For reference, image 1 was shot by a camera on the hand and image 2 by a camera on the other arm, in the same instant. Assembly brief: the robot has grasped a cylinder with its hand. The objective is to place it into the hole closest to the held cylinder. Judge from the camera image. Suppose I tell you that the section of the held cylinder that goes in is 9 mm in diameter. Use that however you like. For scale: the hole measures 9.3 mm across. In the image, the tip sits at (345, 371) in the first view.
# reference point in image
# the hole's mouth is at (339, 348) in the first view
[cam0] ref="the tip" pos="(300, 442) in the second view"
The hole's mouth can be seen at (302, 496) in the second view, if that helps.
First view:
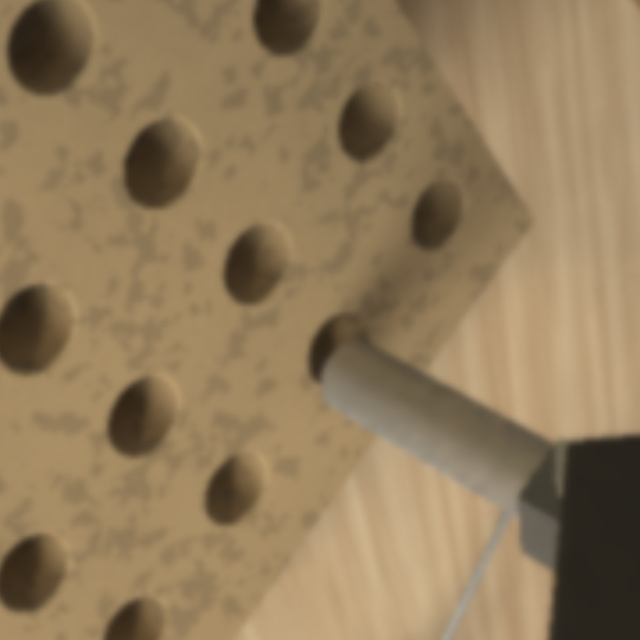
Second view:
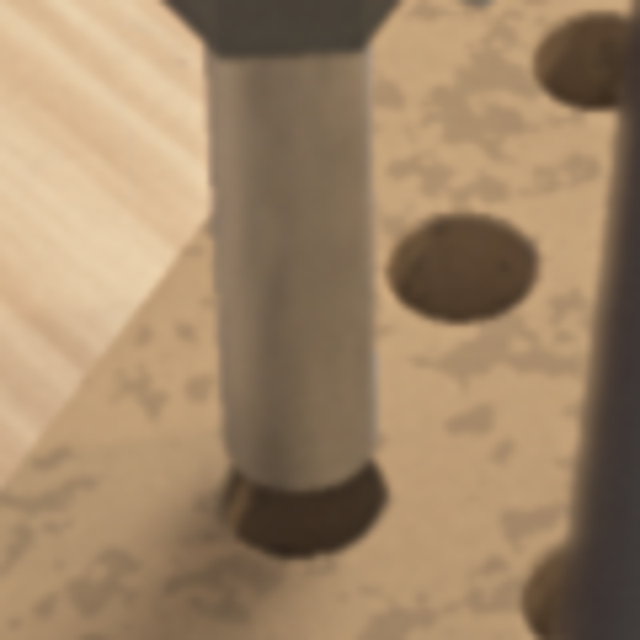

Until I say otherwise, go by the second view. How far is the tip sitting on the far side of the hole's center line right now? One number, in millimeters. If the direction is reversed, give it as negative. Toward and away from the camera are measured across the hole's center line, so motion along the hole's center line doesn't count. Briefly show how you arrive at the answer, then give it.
The second view: tip at (300, 442), hole at (302, 496)
The first view: tip at (345, 371), hole at (339, 348)
Let g be the gap along the axis, d the offset away from the second view's camera, and s the offset to the right in the second view
s ≈ 0.1 mm
In the second view it looks 3.1 mm out along the axis: 0.69 g + 0.73 d = 3.1
In the first view it looks 2.1 mm across the axis (down is positive): 0.95 d + 0.3 s = 2.1
Solving: g = 2.2 mm, d = 2.2 mm
Answer: 2.2

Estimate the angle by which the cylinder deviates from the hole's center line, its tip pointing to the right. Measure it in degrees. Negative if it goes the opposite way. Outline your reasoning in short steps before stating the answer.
Tip at (300, 442)
30 mm back along its center line: (287, 48)
If it were straight, that would be at (278, 51)
The difference has a component of 9.7 px to the right
At about 18.82 px/mm, that's 9.7 / 18.82 = 0.5 mm
Its rear end leans asin(0.5 / 30) = 1° that way, so its tip points to the left
Answer: -1
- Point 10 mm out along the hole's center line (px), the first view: (395, 378)
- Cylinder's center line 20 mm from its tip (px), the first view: (461, 438)
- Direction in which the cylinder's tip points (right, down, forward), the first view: [-0.74, -0.41, 0.54]
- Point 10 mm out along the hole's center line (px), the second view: (295, 374)
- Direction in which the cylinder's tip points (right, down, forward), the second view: [-0.03, 0.76, 0.65]
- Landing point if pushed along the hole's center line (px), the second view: (302, 469)
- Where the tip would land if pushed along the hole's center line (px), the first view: (333, 365)
